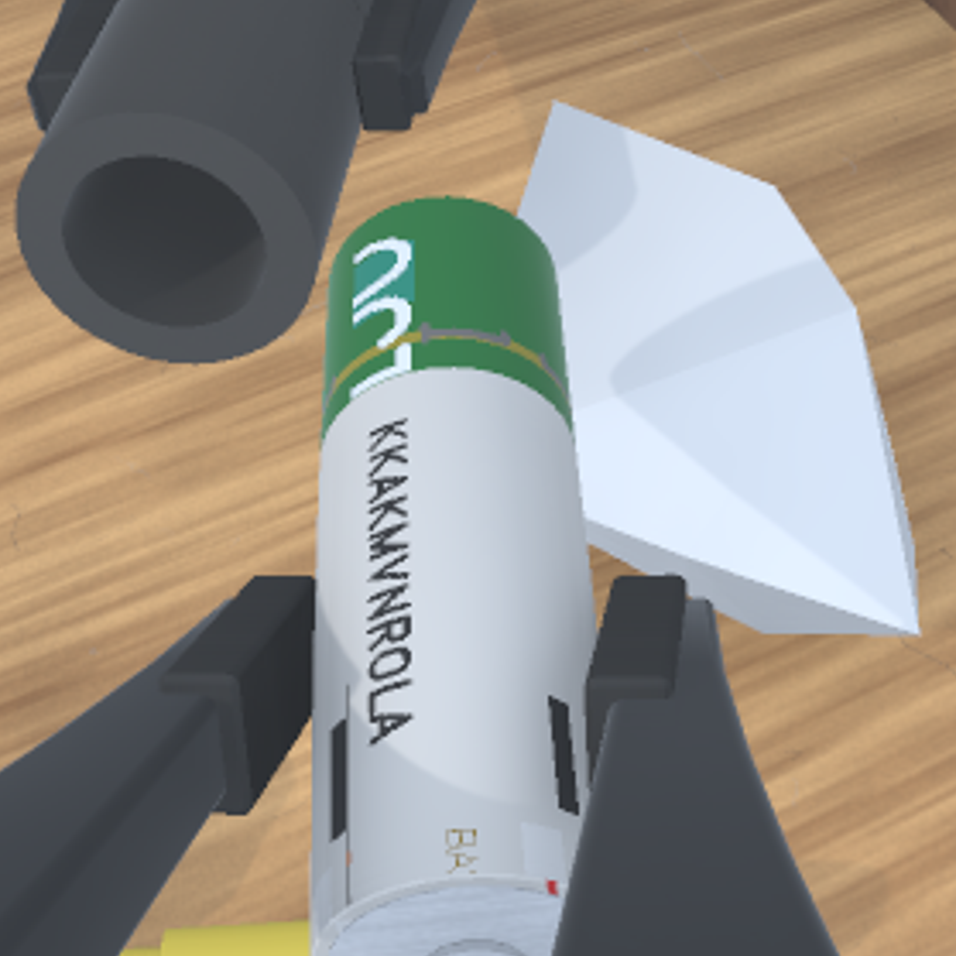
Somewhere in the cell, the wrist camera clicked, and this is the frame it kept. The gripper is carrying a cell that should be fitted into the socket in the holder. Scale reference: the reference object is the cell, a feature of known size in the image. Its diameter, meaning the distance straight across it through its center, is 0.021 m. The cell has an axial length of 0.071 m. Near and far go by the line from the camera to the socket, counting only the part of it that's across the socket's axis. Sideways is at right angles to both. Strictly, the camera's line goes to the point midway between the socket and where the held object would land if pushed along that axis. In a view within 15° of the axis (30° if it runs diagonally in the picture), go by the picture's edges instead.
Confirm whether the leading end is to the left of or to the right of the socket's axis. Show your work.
Leading end at [442, 287], socket at [163, 244]
Gap along the axis ≈ 11.7 mm
Pushed straight in, it lands at [458, 212]
Its miss has a component of 272.6 px to the right
Scale that way ≈ 10.08 px/mm
Offset = 272.6 / 10.08 = 27.0 mm
Answer: right
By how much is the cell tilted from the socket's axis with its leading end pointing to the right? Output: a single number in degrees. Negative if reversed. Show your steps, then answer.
Leading end at [442, 287]
50 mm back along its center line: [460, 723]
If it were straight, that would be at [358, 728]
The difference has a component of 93.0 px to the right
At about 13.92 px/mm, that's 93.0 / 13.92 = 6.7 mm
Its rear end leans asin(6.7 / 50) = 8° that way, so its leading end points to the left
Answer: -8
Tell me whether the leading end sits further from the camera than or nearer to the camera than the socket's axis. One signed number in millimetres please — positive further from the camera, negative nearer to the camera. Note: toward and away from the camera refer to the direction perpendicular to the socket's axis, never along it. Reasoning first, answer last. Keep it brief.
Leading end at [442, 287], socket at [163, 244]
Gap along the axis ≈ 11.7 mm
Pushed straight in, it lands at [458, 212]
Its miss has a component of 119.7 px nearer to the camera
Scale that way ≈ 7.93 px/mm
Offset = 119.7 / 7.93 = 15.1 mm
Answer: -15.1
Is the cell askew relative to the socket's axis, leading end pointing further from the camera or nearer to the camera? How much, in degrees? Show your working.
Leading end at [442, 287]
50 mm back along its center line: [460, 723]
If it were straight, that would be at [358, 728]
The difference has a component of 25.7 px nearer to the camera
At about 8.43 px/mm, that's 25.7 / 8.43 = 3.0 mm
Its rear end leans asin(3.0 / 50) = 3° that way, so its leading end points further from the camera
Answer: further, 3°
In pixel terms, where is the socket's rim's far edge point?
[145, 321]
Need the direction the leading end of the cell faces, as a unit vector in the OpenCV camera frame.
[-0.14, -0.66, 0.74]
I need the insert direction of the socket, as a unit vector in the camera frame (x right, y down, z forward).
[0.00, -0.67, 0.74]
